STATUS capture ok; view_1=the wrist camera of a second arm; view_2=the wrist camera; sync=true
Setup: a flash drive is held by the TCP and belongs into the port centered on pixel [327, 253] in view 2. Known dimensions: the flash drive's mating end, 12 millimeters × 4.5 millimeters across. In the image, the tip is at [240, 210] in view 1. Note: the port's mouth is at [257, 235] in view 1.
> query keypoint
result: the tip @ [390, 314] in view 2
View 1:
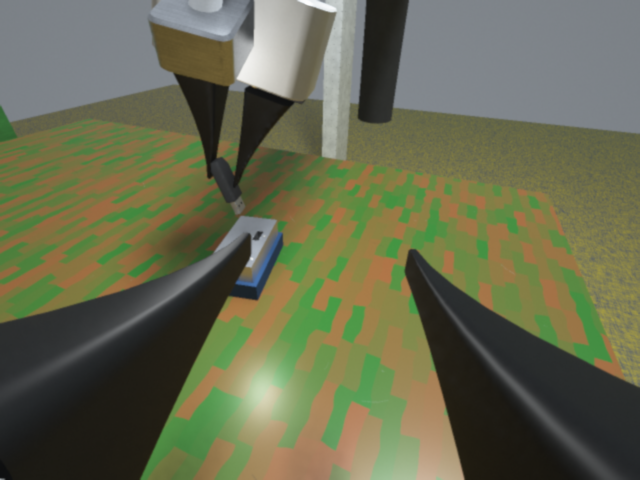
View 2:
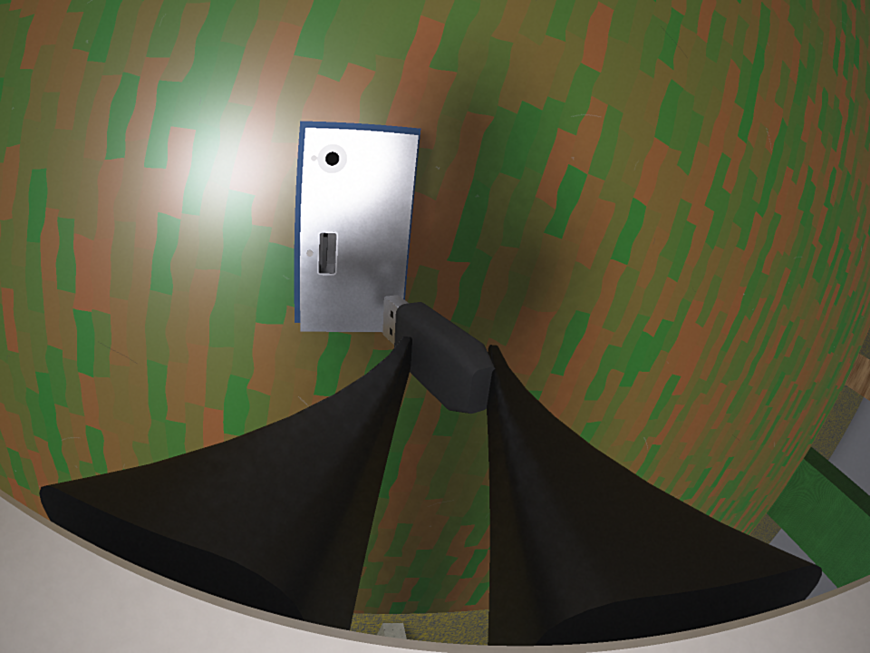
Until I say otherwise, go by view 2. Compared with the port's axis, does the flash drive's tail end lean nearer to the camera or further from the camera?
Further

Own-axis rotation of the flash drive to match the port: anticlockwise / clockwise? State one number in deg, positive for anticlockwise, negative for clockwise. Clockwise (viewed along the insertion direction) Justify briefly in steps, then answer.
Across its tip, its midline runs from [389, 333] to [390, 295]
Matched to the port, that would run from [388, 333] to [391, 295]
So it's rolled about 2° anticlockwise
=> -2

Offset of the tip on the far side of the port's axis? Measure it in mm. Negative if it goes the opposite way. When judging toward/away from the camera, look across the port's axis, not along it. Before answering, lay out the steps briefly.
View 2: tip at [390, 314], port at [327, 253]
View 1: tip at [240, 210], port at [257, 235]
Let g be the gap along the axis, d the offset away from view 2's camera, and s the offset to the right in view 2
s ≈ 15.4 mm
In view 2 it looks 16.1 mm out along the axis: 0.23 g + 0.94 d - 0.25 s = 16.1
In view 1 it looks 22.0 mm out along the axis: 0.82 g + 0.56 d + 0.11 s = 22.0
Solving: g = 12.3 mm, d = 18.2 mm
=> 18.2

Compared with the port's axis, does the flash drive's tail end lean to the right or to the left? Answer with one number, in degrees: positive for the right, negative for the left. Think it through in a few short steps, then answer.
Tip at [390, 314]
30 mm back along its center line: [444, 359]
If it were straight, that would be at [406, 362]
The difference has a component of 39.1 px to the right
At about 4.28 px/mm, that's 39.1 / 4.28 = 9.1 mm
Its tail end leans asin(9.1 / 30) = 18° that way, so its tip points to the left
=> 18

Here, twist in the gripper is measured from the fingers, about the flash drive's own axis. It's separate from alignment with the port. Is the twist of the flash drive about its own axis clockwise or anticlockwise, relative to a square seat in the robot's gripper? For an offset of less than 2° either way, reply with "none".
none
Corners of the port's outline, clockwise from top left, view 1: [257, 231], [263, 231], [258, 240], [251, 239]
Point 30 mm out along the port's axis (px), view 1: [254, 202]
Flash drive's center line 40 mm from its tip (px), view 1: [219, 166]
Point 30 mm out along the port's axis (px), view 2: [324, 282]
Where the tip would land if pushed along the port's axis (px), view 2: [385, 300]
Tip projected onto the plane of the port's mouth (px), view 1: [242, 223]

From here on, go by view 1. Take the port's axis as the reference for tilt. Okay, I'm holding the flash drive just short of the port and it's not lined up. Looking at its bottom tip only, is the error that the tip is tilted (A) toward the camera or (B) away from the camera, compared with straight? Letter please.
A
